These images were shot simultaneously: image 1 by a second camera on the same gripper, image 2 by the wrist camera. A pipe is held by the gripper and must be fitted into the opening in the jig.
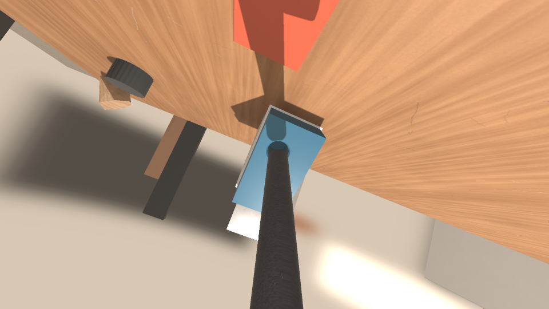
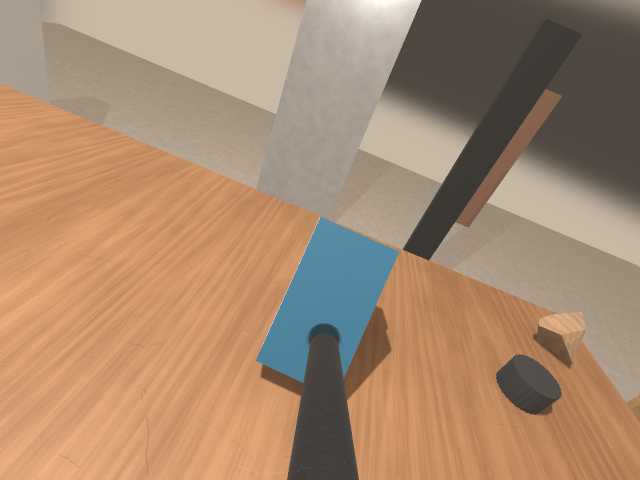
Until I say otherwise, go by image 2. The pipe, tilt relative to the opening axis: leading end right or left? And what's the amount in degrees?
0 deg
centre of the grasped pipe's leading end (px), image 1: (277, 158)
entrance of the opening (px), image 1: (278, 151)
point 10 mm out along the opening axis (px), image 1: (277, 157)
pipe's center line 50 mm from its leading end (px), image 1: (277, 205)
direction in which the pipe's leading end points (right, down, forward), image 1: [0.02, -0.40, 0.92]
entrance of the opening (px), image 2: (324, 341)
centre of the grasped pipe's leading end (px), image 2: (324, 348)
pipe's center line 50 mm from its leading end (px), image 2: (323, 397)
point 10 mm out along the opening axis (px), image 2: (324, 347)
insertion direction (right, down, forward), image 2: [0.02, 0.04, 1.00]
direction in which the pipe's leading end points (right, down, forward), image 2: [0.02, 0.05, 1.00]
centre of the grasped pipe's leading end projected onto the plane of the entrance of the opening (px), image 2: (324, 340)
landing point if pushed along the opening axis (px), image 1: (278, 151)
